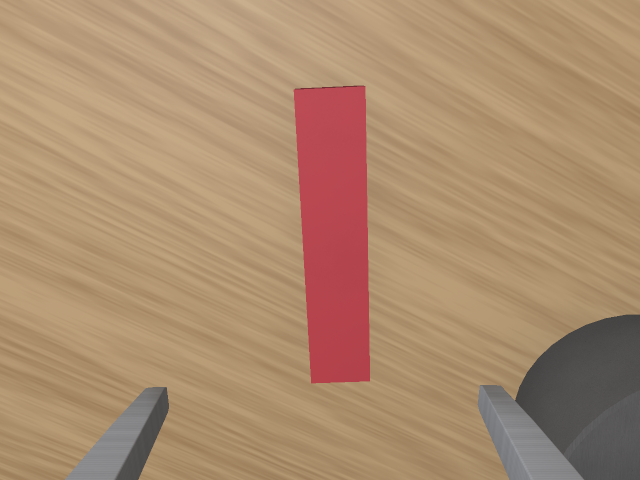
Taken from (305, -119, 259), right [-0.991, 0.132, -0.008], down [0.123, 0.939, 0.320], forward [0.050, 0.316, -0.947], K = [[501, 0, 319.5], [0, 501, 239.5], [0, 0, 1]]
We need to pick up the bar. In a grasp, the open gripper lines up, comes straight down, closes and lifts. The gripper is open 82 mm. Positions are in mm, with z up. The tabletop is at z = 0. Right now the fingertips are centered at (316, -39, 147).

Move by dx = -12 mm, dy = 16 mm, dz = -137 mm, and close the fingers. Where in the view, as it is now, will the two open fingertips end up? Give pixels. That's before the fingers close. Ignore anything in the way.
(272, 260) and (427, 259)

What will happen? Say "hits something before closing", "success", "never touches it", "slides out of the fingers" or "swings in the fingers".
success

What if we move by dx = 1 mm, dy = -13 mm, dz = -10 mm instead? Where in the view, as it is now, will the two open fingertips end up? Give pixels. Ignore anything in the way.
(164, 336) and (462, 333)

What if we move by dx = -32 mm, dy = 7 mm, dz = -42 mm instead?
(298, 329) and (535, 328)
